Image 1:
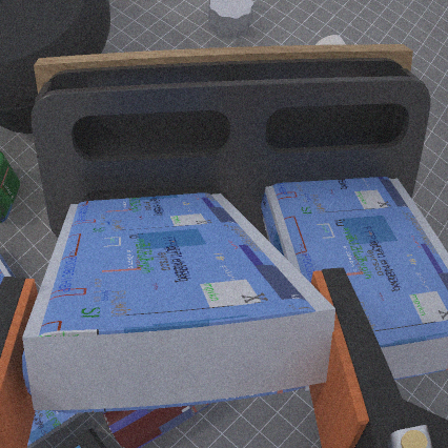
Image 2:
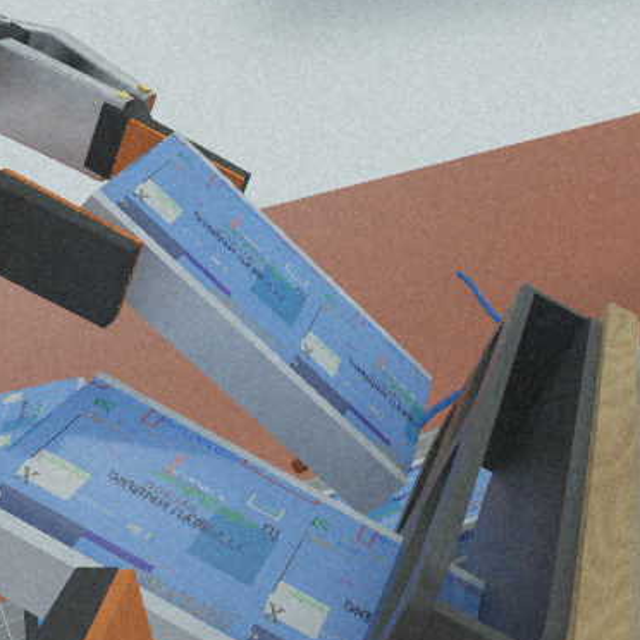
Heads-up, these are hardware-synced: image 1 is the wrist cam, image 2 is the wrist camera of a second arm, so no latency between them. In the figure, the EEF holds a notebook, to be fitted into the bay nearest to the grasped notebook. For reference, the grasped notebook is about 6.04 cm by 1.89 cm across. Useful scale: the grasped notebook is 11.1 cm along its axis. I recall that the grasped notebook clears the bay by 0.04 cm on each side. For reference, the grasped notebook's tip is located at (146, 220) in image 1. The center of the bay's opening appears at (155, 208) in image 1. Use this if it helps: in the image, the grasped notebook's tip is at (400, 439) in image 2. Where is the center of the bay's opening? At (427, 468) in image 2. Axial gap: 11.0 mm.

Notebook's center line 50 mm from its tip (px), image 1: (156, 262)
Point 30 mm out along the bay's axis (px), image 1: (154, 255)
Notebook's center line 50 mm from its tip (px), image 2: (279, 326)
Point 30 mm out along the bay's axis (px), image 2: (338, 420)
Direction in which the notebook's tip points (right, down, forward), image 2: [0.70, 0.69, 0.20]
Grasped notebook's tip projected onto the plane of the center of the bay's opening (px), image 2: (432, 457)
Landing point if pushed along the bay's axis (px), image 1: (146, 204)
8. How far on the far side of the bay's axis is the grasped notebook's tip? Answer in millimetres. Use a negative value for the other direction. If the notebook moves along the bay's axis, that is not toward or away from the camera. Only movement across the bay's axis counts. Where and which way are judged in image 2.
1.7
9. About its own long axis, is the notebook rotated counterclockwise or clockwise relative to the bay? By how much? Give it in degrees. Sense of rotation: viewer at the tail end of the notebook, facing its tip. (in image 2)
0 deg
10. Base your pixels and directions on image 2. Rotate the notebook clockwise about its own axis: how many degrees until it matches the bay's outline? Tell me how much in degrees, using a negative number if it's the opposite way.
0
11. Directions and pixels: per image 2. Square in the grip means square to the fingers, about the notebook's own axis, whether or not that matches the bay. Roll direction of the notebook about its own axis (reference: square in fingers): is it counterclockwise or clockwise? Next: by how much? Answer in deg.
Counterclockwise, 1 deg
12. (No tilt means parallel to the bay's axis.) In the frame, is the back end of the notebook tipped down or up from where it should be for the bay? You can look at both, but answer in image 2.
up
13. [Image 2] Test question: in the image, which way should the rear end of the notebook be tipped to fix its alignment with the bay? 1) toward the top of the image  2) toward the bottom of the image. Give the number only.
2
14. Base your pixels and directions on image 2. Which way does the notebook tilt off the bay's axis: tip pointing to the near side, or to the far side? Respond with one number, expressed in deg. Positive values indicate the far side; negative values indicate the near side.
17
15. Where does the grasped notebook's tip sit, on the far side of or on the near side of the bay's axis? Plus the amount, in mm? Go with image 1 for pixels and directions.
Near side, 1.8 mm
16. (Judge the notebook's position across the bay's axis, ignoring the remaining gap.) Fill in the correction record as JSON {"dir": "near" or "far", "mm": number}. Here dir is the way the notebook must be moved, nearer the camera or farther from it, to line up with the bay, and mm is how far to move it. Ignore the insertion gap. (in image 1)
{"dir": "far", "mm": 1.8}
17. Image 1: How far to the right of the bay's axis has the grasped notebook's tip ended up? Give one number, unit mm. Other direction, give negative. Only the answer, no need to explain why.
-3.5
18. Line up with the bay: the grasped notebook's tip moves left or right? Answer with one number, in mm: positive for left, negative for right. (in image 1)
-3.5
